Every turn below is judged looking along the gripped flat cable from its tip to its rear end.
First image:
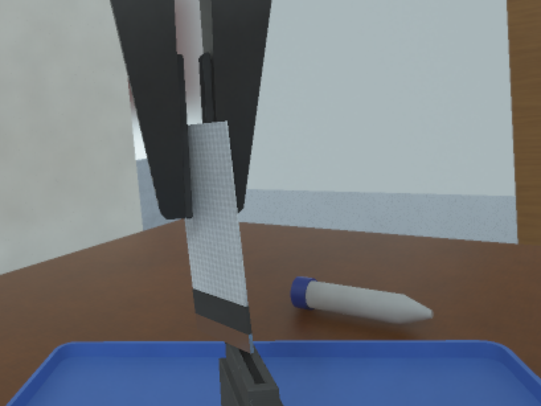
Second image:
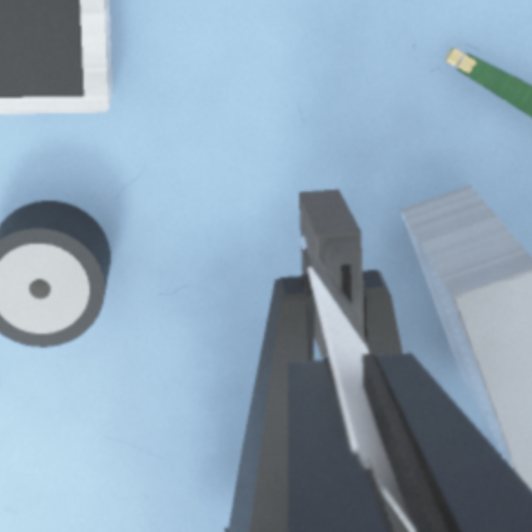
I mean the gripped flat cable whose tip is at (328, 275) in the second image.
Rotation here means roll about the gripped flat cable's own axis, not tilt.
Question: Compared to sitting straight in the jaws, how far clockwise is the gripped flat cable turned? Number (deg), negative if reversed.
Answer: +30
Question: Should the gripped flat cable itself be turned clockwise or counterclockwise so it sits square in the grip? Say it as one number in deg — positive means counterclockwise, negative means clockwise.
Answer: +30
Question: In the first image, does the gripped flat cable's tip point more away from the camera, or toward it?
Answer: Away
